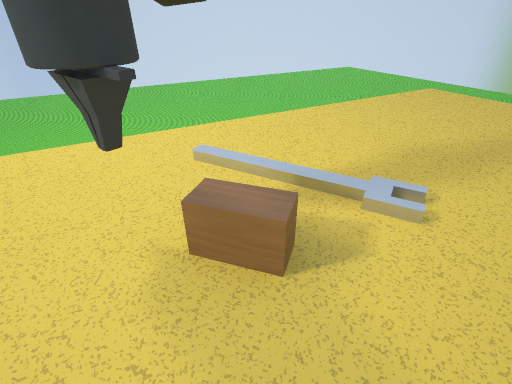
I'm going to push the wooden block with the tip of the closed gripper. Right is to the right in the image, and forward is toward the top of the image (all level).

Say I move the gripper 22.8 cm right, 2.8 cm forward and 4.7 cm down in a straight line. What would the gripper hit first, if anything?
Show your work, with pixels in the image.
Path of the gripper's tip: (110, 148) to (372, 181)
Height above the table: 8.6 cm to 3.8 cm
Nothing is in the way.
Answer: Nothing
